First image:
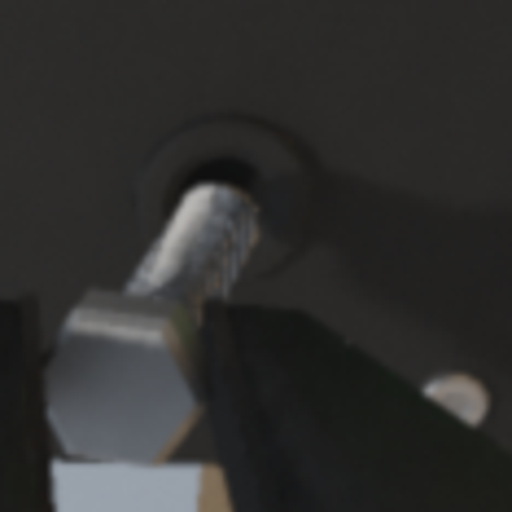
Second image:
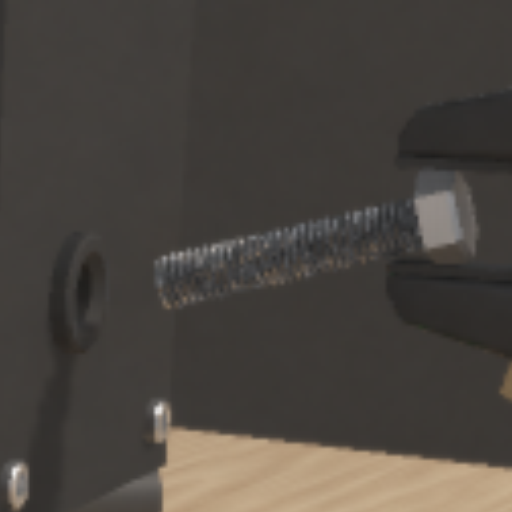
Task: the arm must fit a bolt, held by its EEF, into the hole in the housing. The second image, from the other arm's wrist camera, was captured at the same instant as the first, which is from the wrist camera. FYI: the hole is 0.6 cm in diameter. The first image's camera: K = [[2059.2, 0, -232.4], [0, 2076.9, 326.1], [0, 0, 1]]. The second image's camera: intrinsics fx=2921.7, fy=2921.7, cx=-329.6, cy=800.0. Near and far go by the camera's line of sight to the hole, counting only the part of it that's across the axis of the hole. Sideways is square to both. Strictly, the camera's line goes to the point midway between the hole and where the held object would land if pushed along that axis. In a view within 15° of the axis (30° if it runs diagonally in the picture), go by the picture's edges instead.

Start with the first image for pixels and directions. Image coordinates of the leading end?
(218, 222)
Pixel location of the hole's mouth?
(225, 207)
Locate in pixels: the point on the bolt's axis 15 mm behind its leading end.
(169, 303)
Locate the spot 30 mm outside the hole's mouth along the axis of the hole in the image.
(295, 414)
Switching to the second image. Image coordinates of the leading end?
(164, 283)
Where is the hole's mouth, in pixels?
(90, 294)
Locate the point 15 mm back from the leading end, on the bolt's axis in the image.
(320, 246)
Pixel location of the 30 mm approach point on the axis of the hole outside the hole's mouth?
(408, 318)
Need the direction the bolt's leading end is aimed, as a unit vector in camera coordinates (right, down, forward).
[-0.87, 0.14, 0.48]
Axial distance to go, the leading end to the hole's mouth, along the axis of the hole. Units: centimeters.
0.66 cm
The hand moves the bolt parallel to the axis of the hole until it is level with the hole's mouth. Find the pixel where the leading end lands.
(96, 278)
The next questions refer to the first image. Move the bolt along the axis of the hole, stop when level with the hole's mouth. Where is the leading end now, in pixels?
(206, 185)
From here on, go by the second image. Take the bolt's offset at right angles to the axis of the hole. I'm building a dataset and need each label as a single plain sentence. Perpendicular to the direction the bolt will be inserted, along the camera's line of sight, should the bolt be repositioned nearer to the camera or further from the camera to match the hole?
It should be repositioned nearer to the camera.
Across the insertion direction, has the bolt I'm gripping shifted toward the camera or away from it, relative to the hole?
It has shifted away from the camera.
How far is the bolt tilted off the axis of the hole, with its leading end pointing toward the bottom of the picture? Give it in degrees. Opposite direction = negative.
17
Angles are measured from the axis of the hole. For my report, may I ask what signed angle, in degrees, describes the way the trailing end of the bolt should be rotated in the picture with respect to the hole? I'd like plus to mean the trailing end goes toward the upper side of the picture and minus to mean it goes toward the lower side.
-17°
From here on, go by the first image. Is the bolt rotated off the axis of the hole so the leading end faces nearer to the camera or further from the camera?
further
